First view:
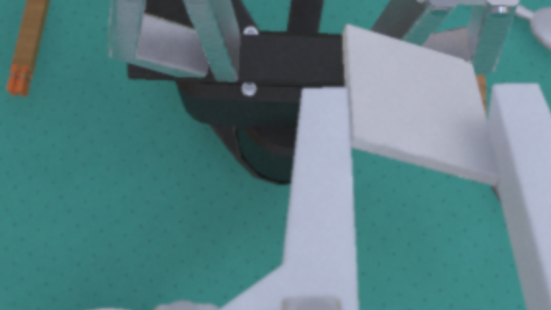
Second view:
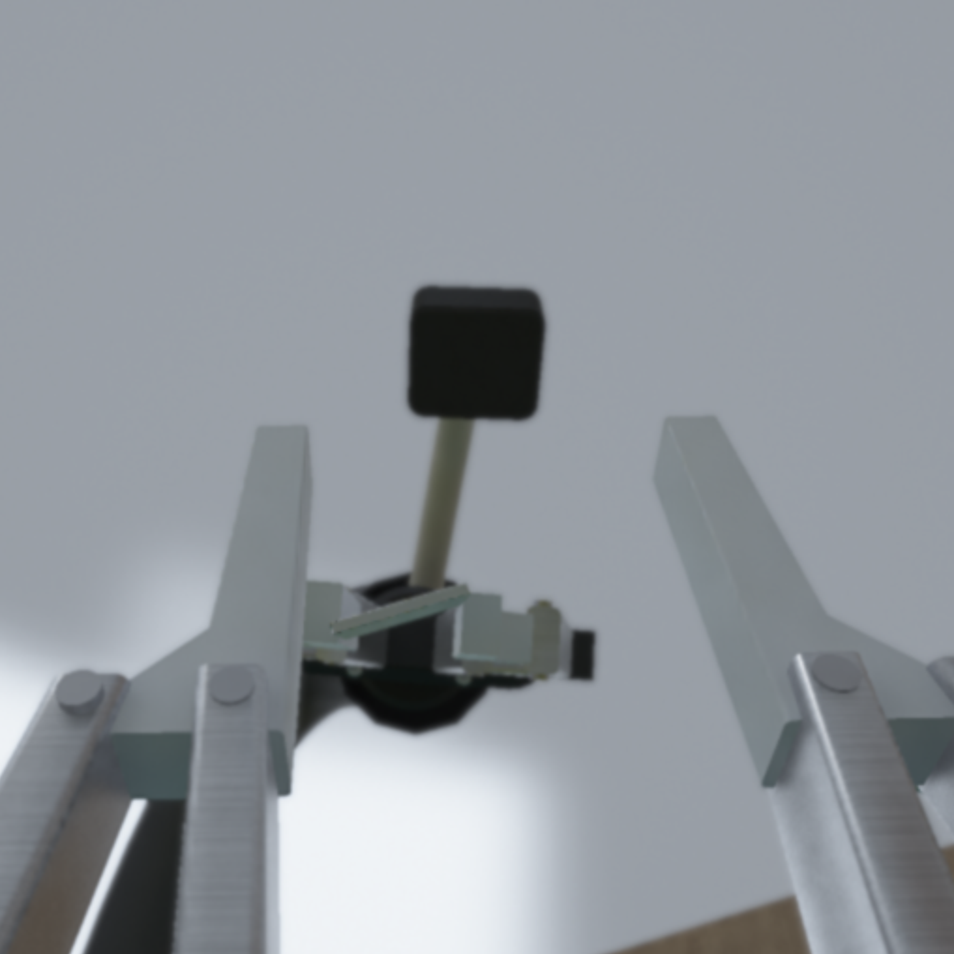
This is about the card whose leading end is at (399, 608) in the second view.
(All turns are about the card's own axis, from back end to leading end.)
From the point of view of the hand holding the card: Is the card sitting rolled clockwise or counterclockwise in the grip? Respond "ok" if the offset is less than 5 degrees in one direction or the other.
clockwise
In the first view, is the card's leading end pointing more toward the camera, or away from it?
away
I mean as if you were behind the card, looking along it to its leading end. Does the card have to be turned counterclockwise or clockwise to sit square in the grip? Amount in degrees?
21 degrees counterclockwise
